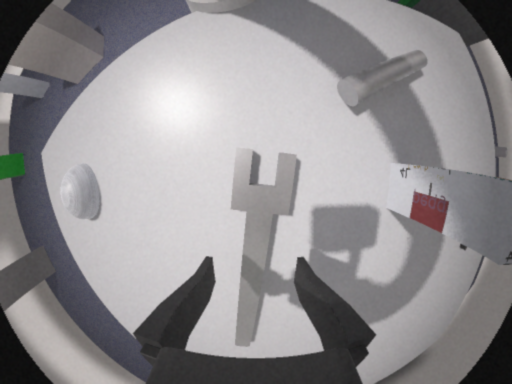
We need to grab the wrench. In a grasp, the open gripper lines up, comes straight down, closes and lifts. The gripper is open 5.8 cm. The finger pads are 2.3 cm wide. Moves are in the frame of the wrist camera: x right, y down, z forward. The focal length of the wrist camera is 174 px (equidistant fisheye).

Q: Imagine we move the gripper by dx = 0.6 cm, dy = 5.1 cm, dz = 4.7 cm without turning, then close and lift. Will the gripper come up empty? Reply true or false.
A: false

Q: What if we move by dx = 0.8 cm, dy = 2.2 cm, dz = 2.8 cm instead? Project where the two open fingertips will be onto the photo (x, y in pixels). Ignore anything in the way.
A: (231, 278) and (295, 278)

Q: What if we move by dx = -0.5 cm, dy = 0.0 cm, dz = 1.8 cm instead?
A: (213, 260) and (284, 261)

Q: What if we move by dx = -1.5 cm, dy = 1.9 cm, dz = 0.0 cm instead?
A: (196, 289) and (273, 292)

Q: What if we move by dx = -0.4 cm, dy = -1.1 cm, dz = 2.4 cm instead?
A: (215, 245) and (284, 246)

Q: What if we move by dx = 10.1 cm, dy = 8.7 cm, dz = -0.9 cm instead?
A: (333, 346) and (381, 330)
